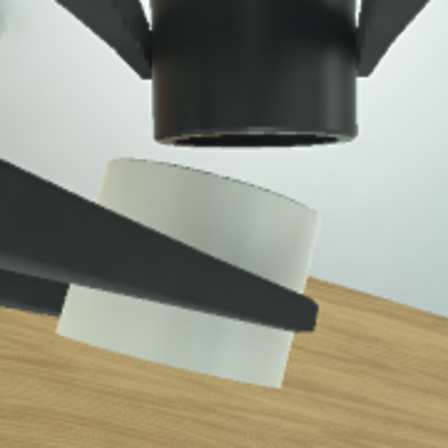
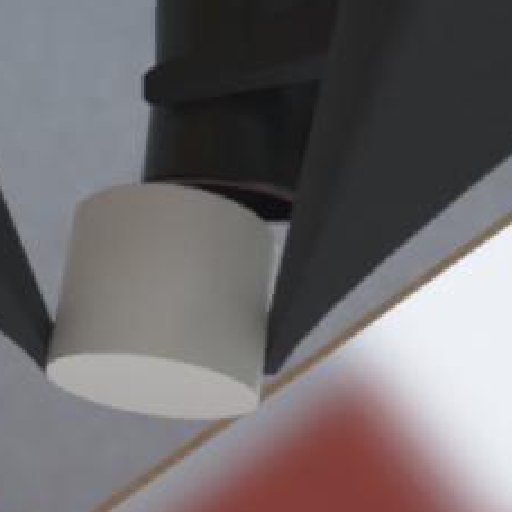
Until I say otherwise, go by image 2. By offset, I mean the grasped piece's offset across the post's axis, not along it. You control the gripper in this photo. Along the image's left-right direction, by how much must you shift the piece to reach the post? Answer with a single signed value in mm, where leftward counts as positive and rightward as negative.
-8.3 mm
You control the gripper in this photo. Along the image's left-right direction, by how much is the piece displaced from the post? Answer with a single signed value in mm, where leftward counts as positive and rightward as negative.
+8.3 mm
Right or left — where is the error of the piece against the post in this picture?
Left
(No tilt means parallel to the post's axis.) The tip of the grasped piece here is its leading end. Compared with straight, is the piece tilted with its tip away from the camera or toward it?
It's tilted with its tip away from the camera.
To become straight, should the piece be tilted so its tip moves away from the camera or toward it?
It should be tilted so its tip moves toward the camera.
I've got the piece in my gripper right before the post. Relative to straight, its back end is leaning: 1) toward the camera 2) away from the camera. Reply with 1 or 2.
1
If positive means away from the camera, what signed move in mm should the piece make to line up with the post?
+3.0 mm
